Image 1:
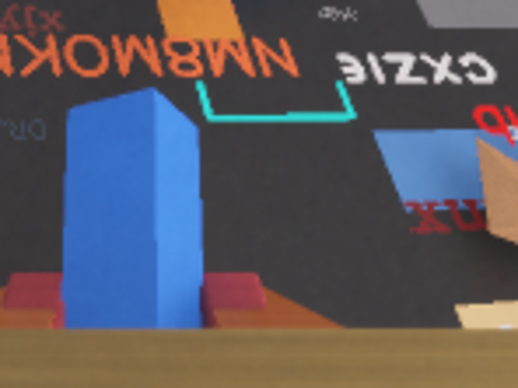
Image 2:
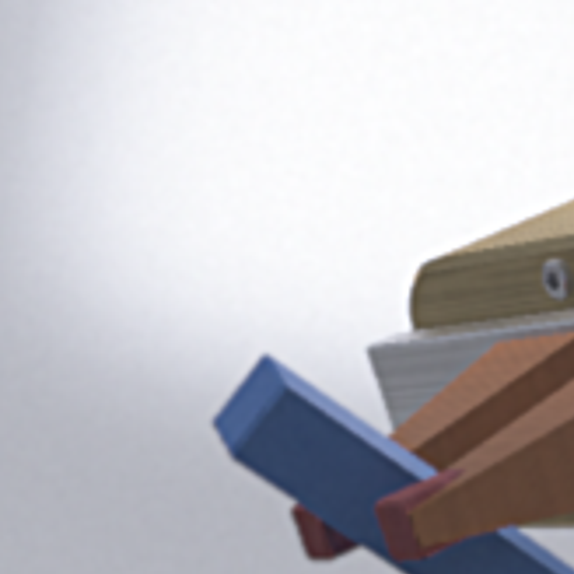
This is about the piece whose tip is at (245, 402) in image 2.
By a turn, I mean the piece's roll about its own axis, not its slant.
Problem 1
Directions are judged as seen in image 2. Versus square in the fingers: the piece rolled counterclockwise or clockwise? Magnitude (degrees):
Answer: Clockwise, 28°

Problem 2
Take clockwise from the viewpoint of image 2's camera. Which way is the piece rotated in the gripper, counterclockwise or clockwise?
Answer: Clockwise

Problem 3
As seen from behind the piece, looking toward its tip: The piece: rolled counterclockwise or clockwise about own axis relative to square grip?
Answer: Counterclockwise

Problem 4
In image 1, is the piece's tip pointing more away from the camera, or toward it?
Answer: Away

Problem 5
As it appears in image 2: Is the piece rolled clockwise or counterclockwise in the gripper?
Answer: Clockwise
